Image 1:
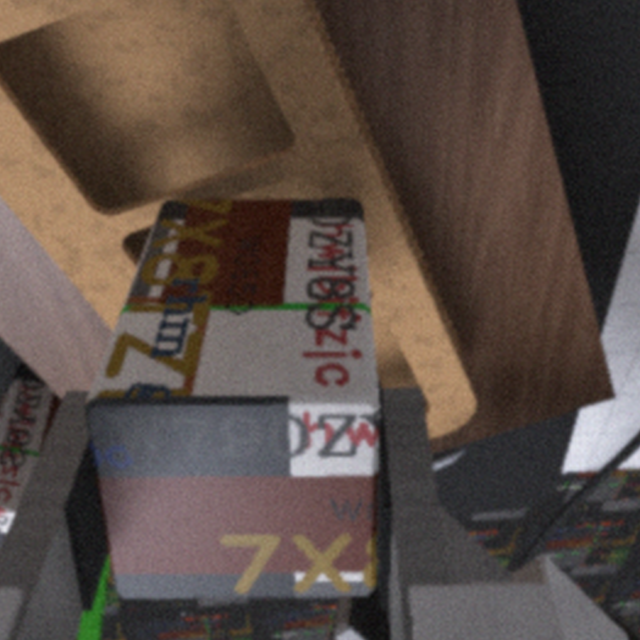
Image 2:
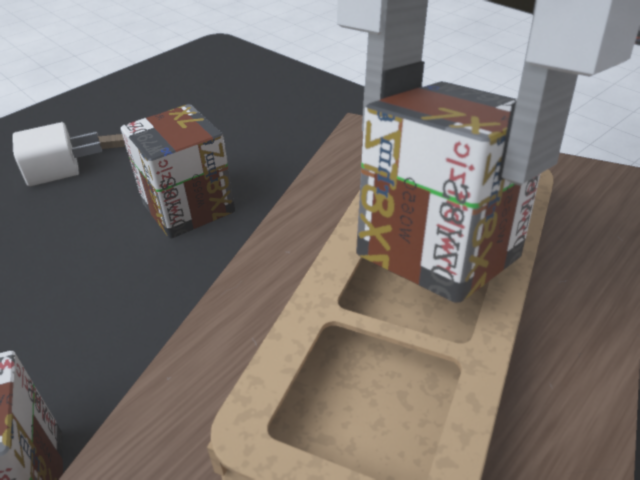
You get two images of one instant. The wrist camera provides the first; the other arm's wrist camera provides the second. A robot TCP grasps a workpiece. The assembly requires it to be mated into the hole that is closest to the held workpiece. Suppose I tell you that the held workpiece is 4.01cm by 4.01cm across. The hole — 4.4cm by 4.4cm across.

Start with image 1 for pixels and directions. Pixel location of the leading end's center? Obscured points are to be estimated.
(265, 280)
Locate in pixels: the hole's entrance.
(253, 271)
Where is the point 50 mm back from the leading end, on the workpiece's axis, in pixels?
(238, 504)
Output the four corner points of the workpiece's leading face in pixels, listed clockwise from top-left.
(164, 201), (358, 199), (357, 352), (180, 354)
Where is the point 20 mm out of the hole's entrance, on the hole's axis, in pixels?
(254, 350)
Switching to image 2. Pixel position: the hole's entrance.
(419, 279)
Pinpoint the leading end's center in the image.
(438, 255)
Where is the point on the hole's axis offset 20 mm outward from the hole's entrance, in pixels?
(423, 233)
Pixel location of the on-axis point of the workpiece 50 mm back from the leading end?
(460, 107)
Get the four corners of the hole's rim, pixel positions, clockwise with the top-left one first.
(378, 224), (498, 253), (469, 347), (333, 306)
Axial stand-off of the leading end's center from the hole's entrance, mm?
8 mm
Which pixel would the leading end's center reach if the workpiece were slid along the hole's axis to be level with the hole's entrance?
(436, 273)
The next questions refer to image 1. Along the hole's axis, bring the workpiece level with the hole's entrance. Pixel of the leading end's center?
(264, 251)
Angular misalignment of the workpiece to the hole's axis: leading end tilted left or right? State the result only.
right
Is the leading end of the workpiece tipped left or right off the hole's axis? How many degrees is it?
right, 6°
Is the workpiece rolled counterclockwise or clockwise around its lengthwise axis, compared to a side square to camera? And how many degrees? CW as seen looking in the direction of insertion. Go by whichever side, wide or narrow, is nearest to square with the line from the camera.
counterclockwise, 8°
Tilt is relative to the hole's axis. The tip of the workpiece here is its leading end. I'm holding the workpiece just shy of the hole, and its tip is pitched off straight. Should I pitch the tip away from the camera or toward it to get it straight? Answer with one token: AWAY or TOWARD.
TOWARD
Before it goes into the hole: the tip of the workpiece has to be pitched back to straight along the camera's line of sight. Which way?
Toward the lens
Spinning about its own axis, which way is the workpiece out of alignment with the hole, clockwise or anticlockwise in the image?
It's out clockwise.
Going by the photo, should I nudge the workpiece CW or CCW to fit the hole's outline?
Nudge it 20° CCW.
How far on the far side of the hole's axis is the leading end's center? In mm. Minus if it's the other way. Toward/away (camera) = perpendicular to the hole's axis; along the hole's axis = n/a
-6
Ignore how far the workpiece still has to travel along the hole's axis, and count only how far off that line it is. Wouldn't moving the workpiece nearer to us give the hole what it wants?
No
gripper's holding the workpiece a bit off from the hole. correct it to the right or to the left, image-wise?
to the left
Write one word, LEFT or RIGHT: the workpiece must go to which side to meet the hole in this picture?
LEFT
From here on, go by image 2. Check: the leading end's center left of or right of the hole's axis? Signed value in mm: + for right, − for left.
+5
